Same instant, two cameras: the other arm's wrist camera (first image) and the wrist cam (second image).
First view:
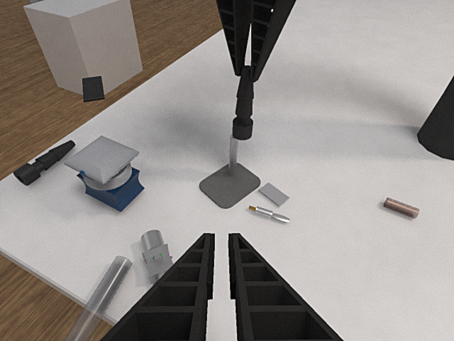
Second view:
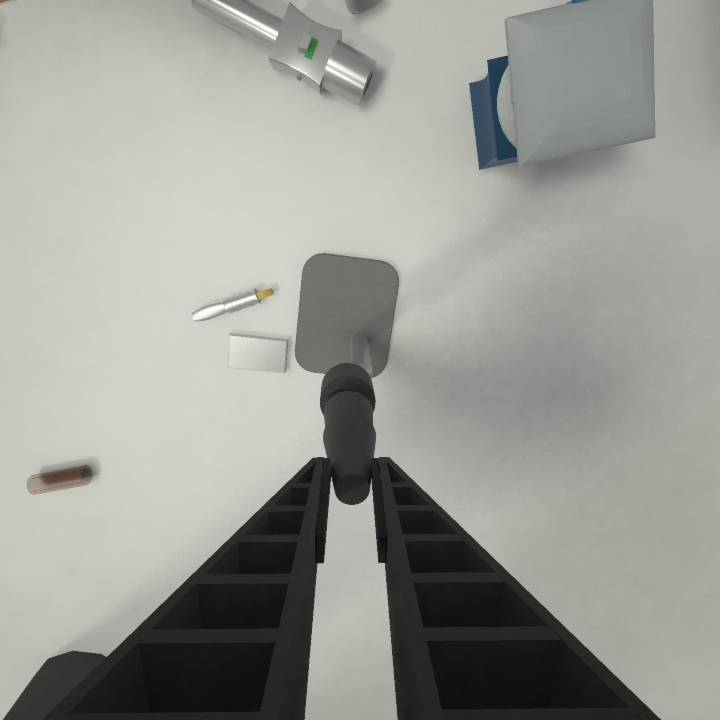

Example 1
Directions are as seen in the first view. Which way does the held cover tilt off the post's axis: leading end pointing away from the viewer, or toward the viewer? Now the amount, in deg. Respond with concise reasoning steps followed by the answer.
Leading end at (242, 134)
50 mm back along its center line: (245, 90)
If it were straight, that would be at (246, 91)
The difference has a component of 1.0 px away from the viewer
At about 0.55 px/mm, that's 1.0 / 0.55 = 1.8 mm
Its back end leans asin(1.8 / 50) = 2° that way, so its leading end points toward the viewer
=> toward, 2°
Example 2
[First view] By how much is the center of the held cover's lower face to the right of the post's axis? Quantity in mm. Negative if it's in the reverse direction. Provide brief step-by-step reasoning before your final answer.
Leading end at (242, 134), post at (234, 134)
Gap along the axis ≈ 0.5 mm
Pushed straight on, it lands at (241, 134)
Its miss has a component of 7.3 px to the right
Scale that way ≈ 0.95 px/mm
Offset = 7.3 / 0.95 = 7.7 mm
=> 7.7
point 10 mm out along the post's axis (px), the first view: (235, 126)
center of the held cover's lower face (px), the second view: (347, 387)
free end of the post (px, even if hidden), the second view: (361, 375)
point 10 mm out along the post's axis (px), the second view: (362, 383)
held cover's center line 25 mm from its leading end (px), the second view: (348, 412)
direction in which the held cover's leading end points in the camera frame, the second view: [-0.04, -0.29, 0.95]
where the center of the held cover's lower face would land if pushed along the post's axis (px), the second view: (347, 386)
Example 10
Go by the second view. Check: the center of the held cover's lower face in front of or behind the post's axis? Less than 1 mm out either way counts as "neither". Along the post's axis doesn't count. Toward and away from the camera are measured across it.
behind
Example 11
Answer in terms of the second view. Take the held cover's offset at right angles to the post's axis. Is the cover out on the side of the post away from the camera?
Yes
